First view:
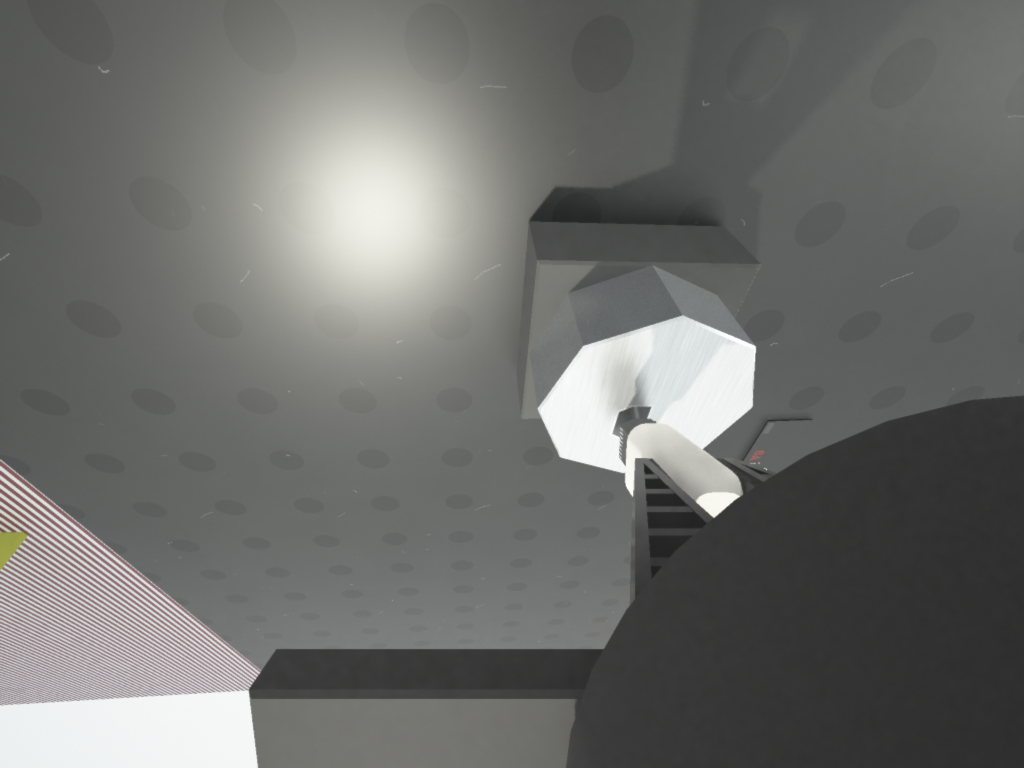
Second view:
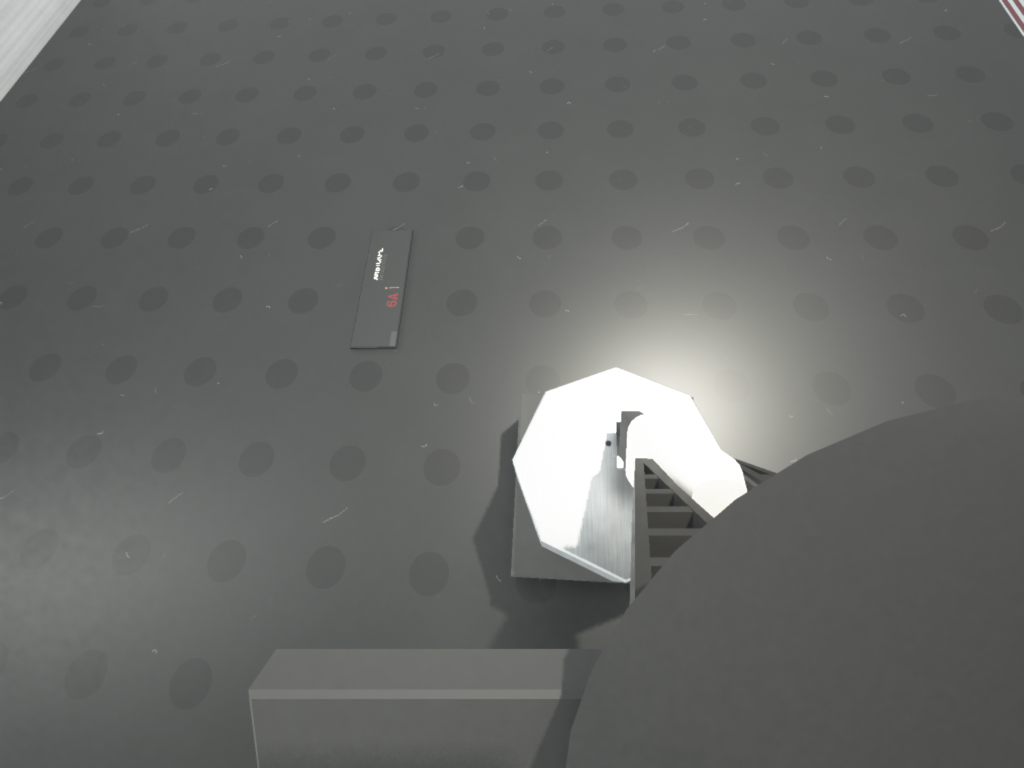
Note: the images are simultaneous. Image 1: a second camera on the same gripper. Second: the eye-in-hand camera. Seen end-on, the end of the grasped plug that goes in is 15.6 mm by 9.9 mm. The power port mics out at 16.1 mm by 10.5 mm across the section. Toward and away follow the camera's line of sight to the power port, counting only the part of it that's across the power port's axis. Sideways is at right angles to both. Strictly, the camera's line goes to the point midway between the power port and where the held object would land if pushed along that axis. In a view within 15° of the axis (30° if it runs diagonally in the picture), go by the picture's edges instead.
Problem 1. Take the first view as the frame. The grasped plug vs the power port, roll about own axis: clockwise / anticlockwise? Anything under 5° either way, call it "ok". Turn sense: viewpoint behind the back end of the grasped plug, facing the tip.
ok
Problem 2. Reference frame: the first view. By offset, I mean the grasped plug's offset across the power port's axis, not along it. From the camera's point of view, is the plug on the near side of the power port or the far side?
The far side.
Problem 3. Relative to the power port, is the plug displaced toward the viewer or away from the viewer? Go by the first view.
Away from the viewer
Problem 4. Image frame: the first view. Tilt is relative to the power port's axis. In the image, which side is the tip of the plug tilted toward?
Left
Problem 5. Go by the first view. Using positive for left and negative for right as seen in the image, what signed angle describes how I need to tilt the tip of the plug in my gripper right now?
-9°
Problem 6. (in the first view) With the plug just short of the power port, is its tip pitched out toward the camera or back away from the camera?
Back away from the camera
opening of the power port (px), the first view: [630, 423]
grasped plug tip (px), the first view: [634, 441]
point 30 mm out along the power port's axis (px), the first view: [657, 501]
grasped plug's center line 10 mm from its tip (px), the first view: [643, 451]
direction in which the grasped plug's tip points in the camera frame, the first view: [0.00, -0.17, 0.98]
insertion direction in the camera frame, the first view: [-0.06, -0.69, 0.72]
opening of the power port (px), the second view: [632, 444]
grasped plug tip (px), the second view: [634, 433]
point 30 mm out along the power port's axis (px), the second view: [652, 415]
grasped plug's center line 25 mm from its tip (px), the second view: [660, 459]
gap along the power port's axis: 6.1 mm
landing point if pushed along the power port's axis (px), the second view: [631, 438]
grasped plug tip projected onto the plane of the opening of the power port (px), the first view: [629, 427]
